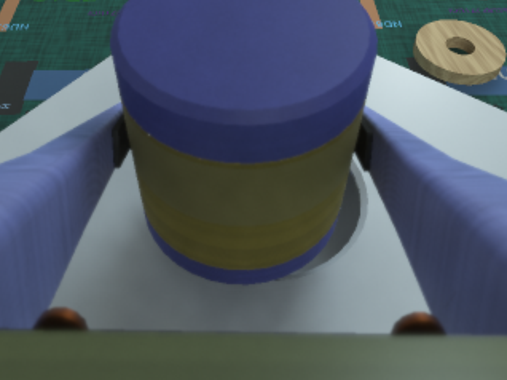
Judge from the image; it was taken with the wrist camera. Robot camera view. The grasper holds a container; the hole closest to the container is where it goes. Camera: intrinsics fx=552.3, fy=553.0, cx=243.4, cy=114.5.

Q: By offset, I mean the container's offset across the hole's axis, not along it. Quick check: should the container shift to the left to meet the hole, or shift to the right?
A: It should shift to the right.
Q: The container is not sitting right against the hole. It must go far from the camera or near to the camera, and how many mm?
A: Far from the camera, by 9.6 mm.
